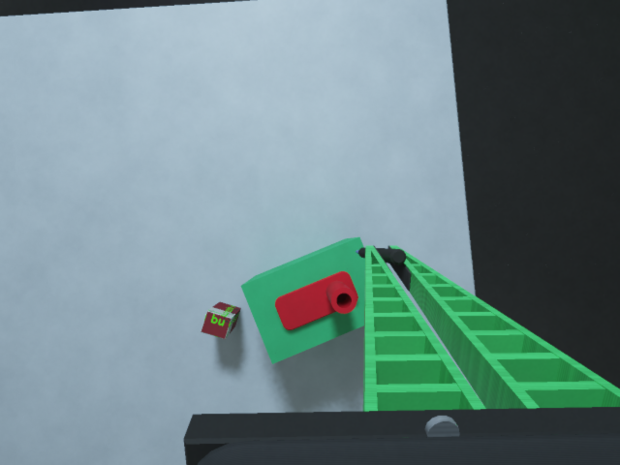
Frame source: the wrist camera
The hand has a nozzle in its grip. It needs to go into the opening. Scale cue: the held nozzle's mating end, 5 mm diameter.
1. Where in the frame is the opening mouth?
(344, 300)

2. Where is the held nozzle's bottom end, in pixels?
(356, 251)

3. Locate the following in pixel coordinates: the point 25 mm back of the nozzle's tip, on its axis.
(362, 252)

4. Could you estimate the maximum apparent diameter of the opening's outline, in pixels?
15

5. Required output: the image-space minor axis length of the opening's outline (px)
15

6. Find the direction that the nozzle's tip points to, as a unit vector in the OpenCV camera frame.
[-0.03, 0.03, 1.00]

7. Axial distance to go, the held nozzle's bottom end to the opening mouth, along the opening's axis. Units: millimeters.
Hard to tell from nearly end-on: probably 14 to 43 mm. A side view would help.

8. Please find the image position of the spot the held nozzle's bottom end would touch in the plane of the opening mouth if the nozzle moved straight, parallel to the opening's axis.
(349, 250)

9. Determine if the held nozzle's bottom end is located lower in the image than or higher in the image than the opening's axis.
Higher

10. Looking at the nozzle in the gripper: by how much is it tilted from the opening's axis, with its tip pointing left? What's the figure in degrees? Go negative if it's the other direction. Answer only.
0.0

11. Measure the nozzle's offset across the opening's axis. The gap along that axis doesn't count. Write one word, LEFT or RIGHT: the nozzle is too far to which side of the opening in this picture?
RIGHT

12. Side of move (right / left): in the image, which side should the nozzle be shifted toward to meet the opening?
Left
